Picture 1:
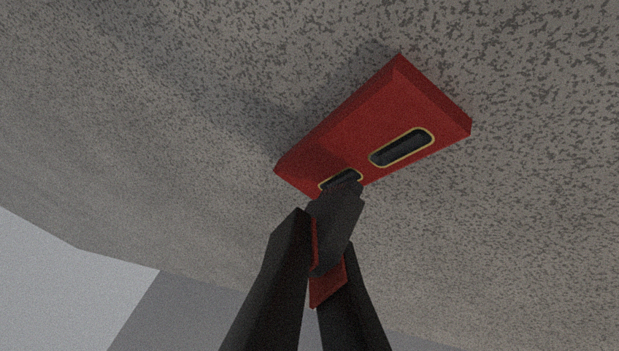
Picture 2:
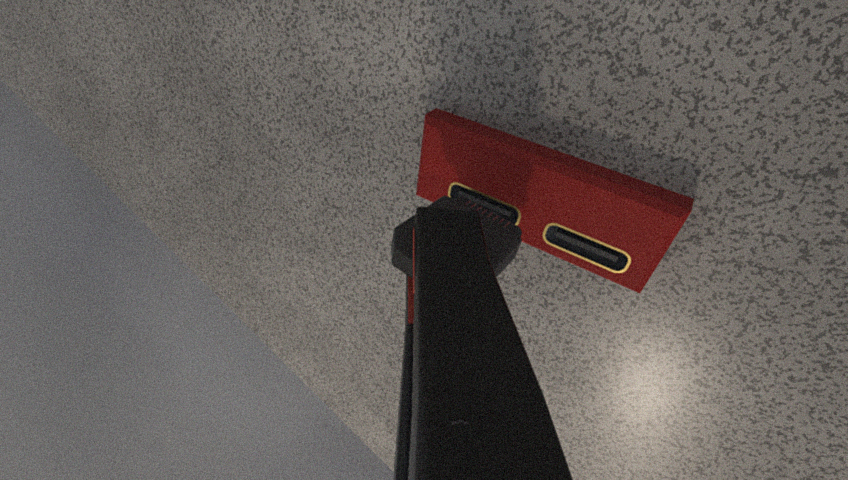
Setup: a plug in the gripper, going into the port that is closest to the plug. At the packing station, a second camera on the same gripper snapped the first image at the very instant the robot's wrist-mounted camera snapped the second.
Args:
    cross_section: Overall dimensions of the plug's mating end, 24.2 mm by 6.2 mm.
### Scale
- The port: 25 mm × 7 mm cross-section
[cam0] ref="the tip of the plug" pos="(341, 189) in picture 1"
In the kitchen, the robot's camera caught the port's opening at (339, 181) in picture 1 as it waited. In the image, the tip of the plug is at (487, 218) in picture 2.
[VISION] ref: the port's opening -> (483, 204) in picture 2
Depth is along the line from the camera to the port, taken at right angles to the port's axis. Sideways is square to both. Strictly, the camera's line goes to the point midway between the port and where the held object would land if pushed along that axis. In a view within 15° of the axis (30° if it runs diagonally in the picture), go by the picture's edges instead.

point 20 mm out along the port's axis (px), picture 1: (323, 221)
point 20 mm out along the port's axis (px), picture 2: (454, 234)
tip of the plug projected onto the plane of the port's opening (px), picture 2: (494, 210)
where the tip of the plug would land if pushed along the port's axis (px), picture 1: (345, 178)
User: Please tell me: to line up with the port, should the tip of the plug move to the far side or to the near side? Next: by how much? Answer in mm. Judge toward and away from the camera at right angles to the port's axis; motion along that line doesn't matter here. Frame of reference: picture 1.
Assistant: 3.9 mm to the far side
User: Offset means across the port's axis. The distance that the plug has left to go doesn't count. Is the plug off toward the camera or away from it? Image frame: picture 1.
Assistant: toward
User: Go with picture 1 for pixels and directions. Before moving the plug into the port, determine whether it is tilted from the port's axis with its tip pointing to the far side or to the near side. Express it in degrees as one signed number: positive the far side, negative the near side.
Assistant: -3
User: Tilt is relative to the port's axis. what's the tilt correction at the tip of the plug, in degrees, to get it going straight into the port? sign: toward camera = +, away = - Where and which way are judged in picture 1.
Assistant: -3°
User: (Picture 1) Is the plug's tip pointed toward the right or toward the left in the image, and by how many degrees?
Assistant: Toward the right, 5°
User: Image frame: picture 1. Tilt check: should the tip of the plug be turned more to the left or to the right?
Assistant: left
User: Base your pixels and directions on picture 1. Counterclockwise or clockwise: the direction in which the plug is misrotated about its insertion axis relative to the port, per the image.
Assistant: clockwise
